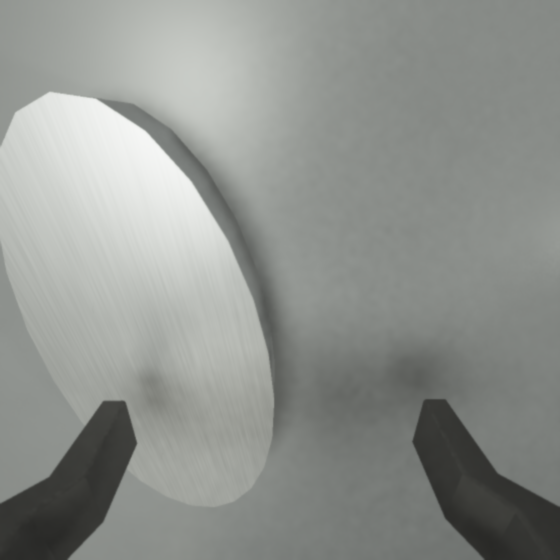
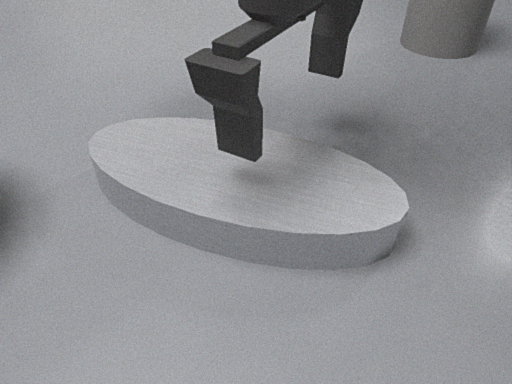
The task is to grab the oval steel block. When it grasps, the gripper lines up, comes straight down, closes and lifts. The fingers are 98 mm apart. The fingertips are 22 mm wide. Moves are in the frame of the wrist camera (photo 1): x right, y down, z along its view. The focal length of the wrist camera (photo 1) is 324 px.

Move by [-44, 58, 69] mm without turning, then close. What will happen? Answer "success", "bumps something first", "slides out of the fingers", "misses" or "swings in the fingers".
slides out of the fingers

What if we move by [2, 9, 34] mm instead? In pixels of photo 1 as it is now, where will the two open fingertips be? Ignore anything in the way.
[171, 409] and [389, 408]

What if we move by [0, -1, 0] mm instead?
[131, 421] and [417, 419]

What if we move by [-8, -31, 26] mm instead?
[142, 321] and [373, 321]

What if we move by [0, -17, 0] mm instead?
[131, 374] and [417, 373]
